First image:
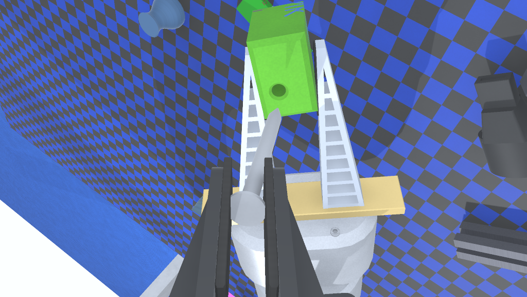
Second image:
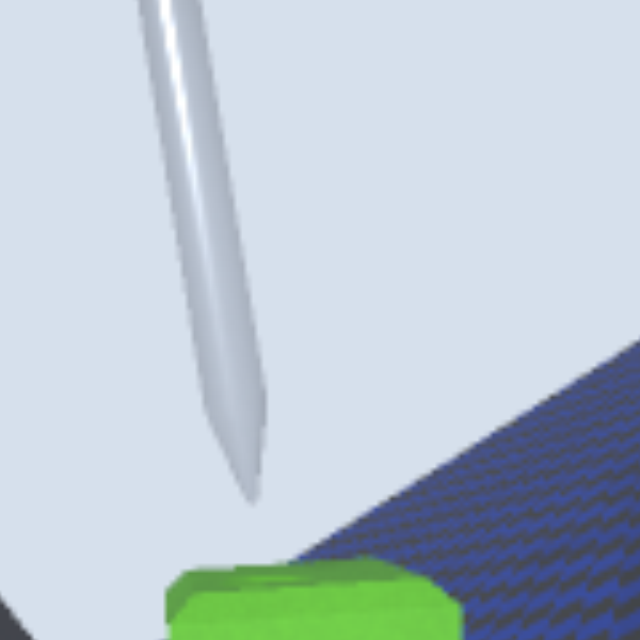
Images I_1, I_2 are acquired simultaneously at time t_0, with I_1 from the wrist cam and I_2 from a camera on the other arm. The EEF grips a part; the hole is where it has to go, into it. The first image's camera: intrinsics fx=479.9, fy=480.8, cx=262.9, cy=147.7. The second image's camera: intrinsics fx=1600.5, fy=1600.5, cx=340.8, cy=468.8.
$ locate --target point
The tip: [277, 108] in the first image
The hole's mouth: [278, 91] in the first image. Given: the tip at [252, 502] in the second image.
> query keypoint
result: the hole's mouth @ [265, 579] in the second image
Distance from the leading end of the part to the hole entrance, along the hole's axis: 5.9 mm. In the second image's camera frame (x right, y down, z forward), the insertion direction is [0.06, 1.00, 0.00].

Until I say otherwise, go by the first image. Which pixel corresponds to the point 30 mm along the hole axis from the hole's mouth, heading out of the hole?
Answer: [276, 137]
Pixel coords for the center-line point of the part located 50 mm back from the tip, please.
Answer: [251, 191]
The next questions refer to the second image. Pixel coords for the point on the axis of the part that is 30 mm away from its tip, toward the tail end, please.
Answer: [187, 109]
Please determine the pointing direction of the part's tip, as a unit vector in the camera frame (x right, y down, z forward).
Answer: [0.17, 0.98, -0.07]
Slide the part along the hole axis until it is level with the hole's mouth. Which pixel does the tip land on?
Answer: [256, 583]
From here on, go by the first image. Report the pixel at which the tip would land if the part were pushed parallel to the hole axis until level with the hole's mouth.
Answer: [278, 100]
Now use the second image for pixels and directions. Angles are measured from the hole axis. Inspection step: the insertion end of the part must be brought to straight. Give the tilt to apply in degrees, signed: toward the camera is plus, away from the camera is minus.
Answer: -5°
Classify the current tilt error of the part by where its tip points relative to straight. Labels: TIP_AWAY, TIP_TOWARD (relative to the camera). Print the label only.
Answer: TIP_TOWARD
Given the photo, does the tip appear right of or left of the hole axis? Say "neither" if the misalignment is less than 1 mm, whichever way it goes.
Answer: neither
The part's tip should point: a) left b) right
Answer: a
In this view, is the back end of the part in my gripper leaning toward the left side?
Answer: Yes
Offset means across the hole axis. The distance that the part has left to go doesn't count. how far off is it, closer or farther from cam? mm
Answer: closer, 4 mm
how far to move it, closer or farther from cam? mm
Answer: farther, 4 mm
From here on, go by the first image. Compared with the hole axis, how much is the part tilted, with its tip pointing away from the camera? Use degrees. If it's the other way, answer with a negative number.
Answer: 4
